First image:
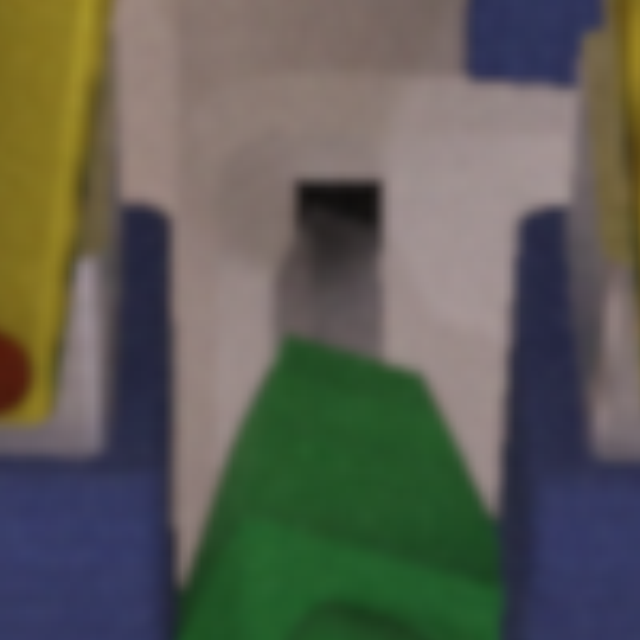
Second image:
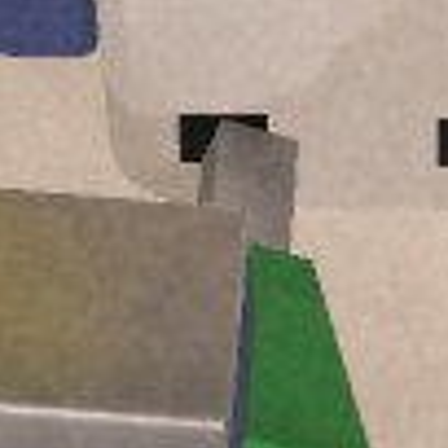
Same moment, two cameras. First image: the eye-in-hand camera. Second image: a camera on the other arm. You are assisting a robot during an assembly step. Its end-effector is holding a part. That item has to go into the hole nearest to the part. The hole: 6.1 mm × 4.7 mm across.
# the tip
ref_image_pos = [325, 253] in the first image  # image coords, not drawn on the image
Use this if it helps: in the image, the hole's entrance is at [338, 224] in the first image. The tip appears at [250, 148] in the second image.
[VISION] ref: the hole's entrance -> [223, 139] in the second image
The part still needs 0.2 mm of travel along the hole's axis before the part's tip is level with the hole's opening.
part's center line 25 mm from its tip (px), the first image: [329, 583]
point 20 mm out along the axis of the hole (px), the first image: [343, 483]
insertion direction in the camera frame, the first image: [-0.01, -0.71, 0.70]
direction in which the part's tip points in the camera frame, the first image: [-0.01, -0.71, 0.70]
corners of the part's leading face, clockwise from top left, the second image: [221, 117], [299, 139], [279, 178], [202, 157]
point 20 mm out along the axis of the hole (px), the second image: [199, 366]
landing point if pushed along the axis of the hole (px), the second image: [250, 146]
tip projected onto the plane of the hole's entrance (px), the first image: [325, 251]
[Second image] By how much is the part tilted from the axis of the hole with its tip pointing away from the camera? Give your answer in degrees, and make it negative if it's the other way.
0
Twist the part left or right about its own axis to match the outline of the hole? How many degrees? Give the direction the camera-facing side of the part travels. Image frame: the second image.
left, 21 deg
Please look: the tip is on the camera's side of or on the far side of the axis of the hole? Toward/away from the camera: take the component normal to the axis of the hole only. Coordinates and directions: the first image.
far side
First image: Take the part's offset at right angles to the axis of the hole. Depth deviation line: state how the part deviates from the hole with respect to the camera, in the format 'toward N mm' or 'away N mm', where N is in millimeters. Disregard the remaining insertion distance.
away 1.8 mm
